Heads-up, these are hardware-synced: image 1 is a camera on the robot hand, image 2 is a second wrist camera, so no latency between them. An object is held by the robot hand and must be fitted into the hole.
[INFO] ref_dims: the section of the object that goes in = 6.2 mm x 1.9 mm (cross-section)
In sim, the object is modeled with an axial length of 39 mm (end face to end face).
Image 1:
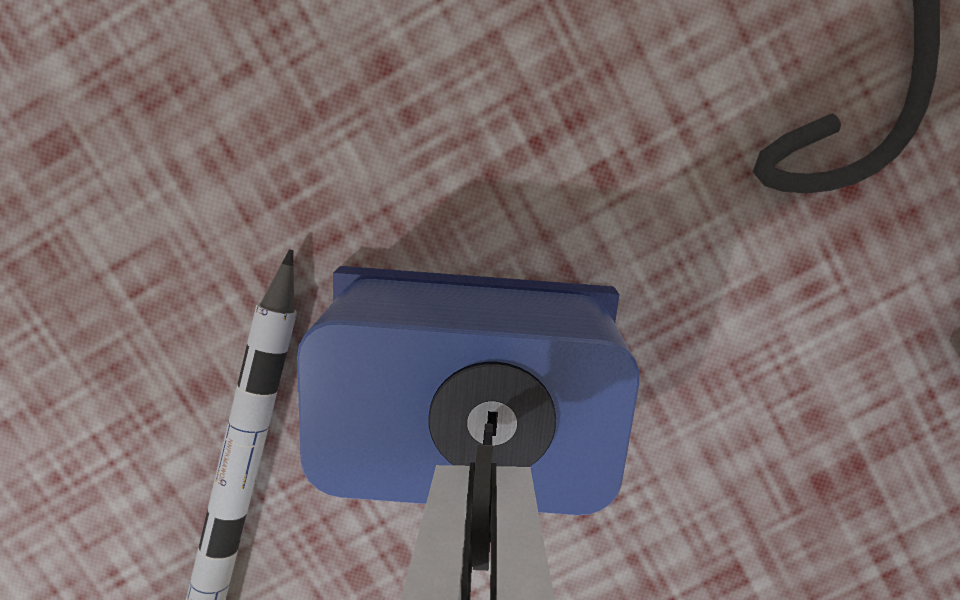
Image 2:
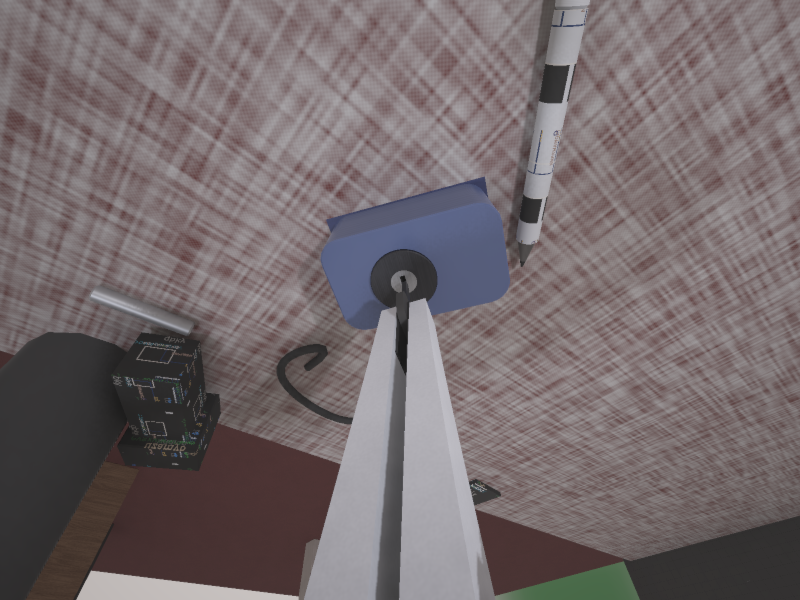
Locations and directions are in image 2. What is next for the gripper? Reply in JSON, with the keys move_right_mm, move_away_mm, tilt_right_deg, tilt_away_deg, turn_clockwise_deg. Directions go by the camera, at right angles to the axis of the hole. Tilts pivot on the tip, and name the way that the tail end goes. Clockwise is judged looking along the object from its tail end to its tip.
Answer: {"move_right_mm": -0.8, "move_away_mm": -0.1, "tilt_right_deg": -2, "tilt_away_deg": 0, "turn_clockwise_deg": 4}
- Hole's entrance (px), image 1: (492, 423)
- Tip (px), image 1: (488, 427)
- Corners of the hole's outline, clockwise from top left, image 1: (488, 411), (498, 411), (496, 435), (486, 435)
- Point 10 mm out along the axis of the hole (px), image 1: (491, 446)
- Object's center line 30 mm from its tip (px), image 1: (482, 508)
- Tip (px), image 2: (405, 284)
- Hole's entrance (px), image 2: (403, 282)
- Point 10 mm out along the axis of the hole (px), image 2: (403, 292)
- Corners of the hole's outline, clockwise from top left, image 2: (399, 276), (404, 275), (408, 287), (403, 288)
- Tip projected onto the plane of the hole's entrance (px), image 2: (405, 282)
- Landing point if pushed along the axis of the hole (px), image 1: (489, 422)
